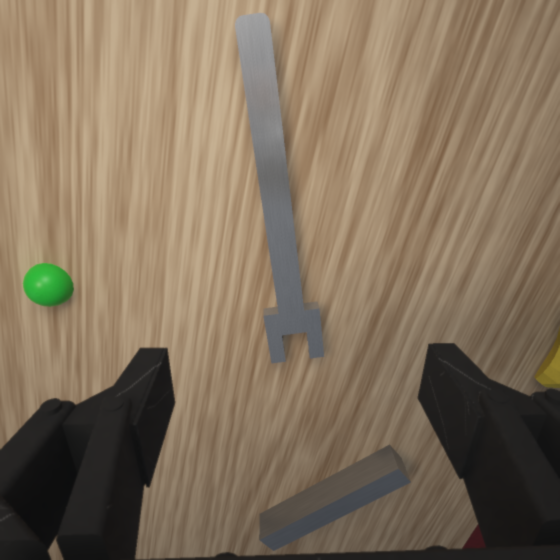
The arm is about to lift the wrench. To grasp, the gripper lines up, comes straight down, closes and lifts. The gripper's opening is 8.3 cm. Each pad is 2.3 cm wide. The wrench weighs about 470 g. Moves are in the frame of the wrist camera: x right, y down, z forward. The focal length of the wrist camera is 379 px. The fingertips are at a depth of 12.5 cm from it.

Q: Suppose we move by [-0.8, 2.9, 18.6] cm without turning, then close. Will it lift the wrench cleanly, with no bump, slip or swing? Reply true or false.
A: false

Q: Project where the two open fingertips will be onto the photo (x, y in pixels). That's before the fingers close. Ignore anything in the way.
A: [226, 353] and [327, 352]

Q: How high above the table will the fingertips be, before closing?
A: 0.6 cm
